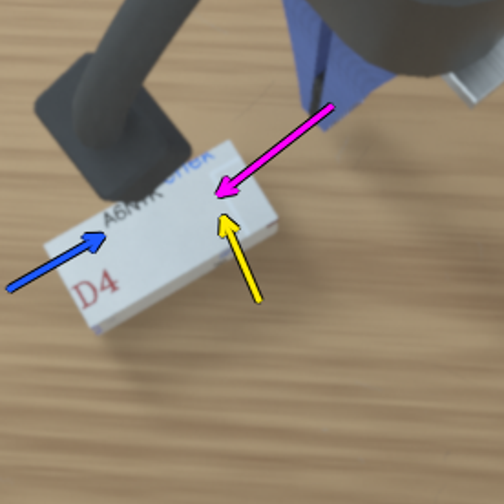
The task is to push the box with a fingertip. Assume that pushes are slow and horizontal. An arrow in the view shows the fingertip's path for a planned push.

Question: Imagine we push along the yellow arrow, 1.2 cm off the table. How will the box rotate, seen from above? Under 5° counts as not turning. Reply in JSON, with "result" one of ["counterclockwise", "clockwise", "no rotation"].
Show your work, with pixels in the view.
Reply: The push goes from (258, 300) to (223, 218).
In the view, it goes mostly up.
The center of mass is at (163, 238).
The push's line passes right of the center of mass.
Pushing up, right of the center of mass, turns it counterclockwise.
Answer: {"result": "counterclockwise"}
